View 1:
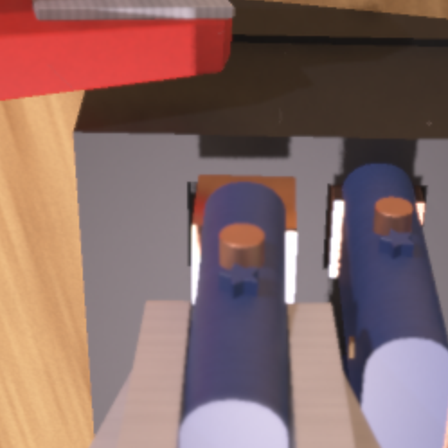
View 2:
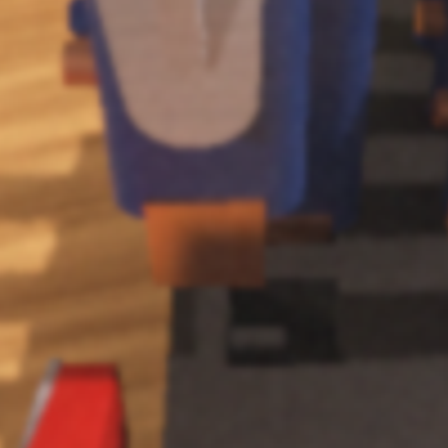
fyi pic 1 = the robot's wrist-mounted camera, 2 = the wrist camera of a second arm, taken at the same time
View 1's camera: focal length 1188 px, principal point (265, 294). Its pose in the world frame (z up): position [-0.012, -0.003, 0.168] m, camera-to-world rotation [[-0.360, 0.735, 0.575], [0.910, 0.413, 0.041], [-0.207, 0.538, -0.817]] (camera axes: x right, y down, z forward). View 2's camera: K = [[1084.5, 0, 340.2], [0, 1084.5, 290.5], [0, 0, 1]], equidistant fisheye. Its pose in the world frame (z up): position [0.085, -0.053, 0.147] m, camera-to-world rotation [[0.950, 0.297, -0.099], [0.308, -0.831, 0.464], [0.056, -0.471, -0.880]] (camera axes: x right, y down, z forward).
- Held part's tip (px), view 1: (246, 215)
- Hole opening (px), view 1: (237, 225)
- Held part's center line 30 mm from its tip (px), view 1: (238, 375)
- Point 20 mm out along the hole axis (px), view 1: (235, 316)
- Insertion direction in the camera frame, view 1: [-0.01, -0.55, 0.83]
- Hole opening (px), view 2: (284, 320)
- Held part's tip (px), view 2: (211, 248)
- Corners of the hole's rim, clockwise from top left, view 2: (228, 277), (338, 277), (344, 365), (226, 366)
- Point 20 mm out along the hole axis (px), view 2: (286, 185)
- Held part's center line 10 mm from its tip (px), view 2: (207, 177)
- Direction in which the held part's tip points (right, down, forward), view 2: [-0.05, 0.63, 0.77]
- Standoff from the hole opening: 10 mm
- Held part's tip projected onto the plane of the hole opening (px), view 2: (215, 312)
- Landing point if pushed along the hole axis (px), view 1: (246, 173)
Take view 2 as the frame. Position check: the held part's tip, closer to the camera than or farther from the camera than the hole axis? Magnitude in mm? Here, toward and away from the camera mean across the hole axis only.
Farther, 1 mm
